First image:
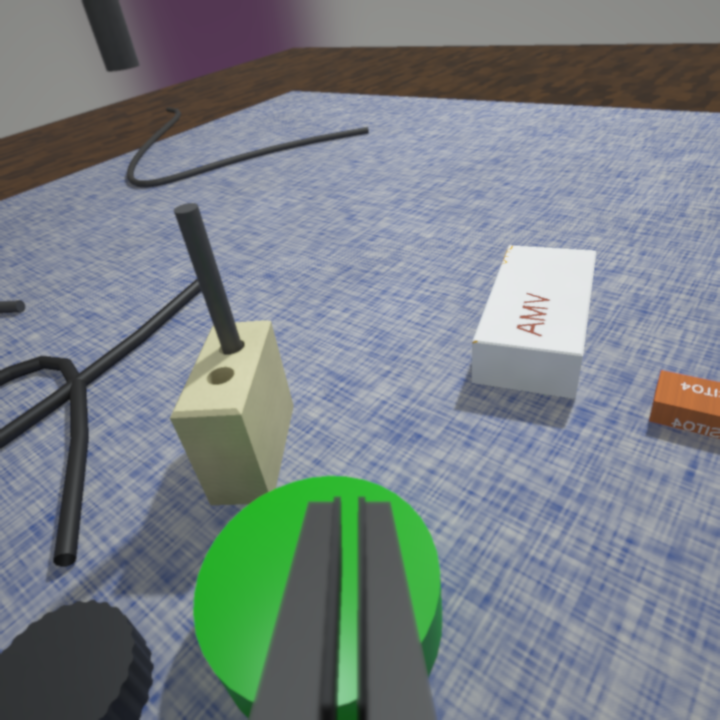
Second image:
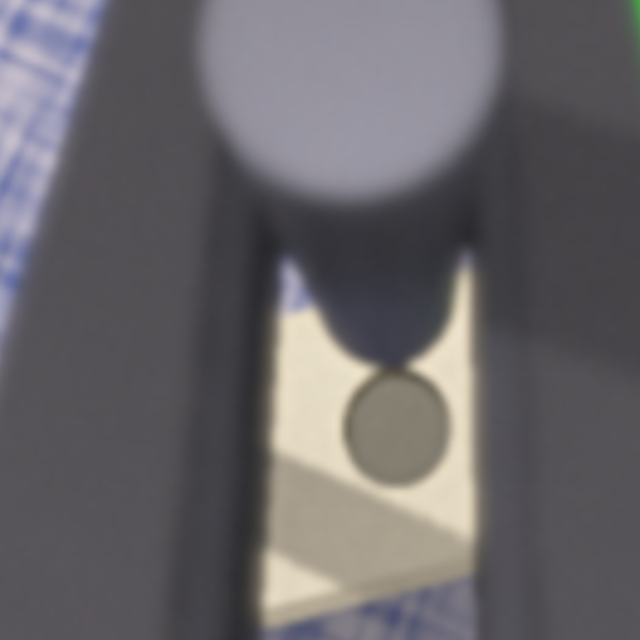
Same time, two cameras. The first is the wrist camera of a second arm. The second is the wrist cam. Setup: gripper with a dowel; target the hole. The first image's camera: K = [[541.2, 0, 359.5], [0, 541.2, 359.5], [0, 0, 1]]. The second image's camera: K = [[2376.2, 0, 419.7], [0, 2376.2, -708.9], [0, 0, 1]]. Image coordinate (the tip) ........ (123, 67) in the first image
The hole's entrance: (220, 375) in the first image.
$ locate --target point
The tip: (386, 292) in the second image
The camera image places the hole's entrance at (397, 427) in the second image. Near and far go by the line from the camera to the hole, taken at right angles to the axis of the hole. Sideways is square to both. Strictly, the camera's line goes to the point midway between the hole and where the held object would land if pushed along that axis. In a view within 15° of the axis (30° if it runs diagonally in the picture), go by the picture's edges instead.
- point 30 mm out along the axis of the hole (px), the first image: (187, 283)
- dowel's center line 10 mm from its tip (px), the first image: (102, 6)
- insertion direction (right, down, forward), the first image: [0.12, 0.78, 0.61]
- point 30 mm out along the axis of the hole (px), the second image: (393, 413)
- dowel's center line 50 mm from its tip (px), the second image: (361, 121)
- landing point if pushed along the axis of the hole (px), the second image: (399, 375)
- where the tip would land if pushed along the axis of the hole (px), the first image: (231, 377)

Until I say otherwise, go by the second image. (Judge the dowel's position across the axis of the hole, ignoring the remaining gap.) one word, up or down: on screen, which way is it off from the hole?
up

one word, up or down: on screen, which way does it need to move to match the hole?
down
